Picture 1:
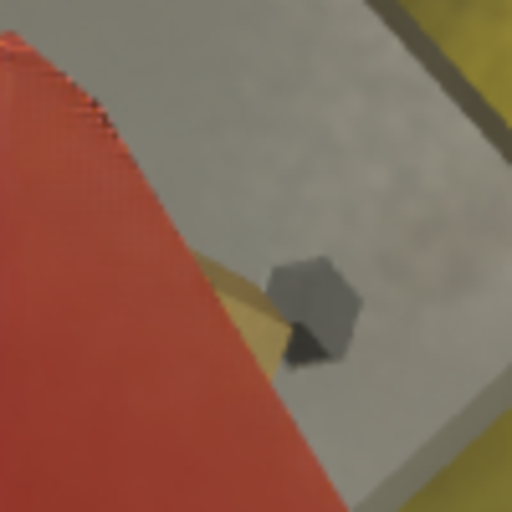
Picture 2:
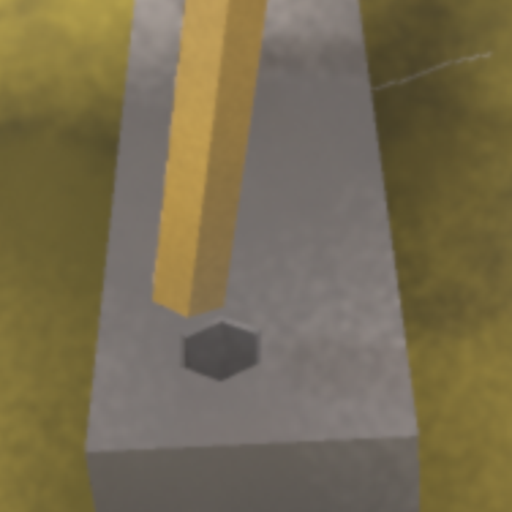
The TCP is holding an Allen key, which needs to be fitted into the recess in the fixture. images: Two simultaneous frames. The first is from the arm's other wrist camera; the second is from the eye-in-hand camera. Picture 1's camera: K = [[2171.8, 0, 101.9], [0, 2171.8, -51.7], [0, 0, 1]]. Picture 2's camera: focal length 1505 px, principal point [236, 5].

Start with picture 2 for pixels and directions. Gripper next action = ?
Swing the Allen key's rear end 10° to the left, pivoting on its tip. Move the Allen key 2.8 mm to the right. Then slide it straight in.

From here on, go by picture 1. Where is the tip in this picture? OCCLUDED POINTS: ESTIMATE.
[239, 340]

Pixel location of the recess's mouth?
[305, 310]

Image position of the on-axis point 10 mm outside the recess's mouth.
[251, 307]

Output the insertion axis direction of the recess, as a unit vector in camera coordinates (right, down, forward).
[0.48, 0.17, 0.86]

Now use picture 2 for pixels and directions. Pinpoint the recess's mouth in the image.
[221, 347]

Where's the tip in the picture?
[188, 293]

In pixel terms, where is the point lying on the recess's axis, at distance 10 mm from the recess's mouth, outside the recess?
[214, 276]

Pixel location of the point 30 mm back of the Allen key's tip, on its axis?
[219, 47]

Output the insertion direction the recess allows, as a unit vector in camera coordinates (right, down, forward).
[0.07, 0.86, 0.51]

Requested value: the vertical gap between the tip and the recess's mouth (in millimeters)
8.3 mm

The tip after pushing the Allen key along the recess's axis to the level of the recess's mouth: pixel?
[194, 353]

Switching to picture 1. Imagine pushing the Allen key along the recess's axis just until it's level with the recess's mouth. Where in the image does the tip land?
[285, 341]

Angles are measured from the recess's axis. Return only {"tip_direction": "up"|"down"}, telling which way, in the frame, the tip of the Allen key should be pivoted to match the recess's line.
{"tip_direction": "up"}

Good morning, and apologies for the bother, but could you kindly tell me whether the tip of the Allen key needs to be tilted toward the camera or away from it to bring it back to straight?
Toward

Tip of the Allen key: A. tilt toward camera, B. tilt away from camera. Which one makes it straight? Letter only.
A
